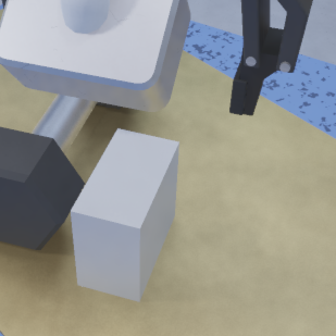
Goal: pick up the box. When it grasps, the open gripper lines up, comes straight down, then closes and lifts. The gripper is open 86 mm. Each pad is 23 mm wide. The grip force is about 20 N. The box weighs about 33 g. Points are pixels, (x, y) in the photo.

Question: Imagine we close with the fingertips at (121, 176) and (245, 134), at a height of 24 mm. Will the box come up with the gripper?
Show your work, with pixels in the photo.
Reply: Way in: a finger hits the box at (121, 148).
Answer: No
